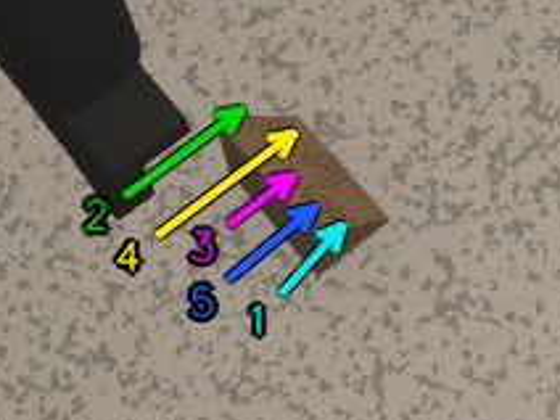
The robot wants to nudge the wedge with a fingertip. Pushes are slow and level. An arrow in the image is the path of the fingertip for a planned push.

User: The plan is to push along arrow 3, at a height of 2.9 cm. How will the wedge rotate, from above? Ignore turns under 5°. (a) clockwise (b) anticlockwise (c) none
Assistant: c
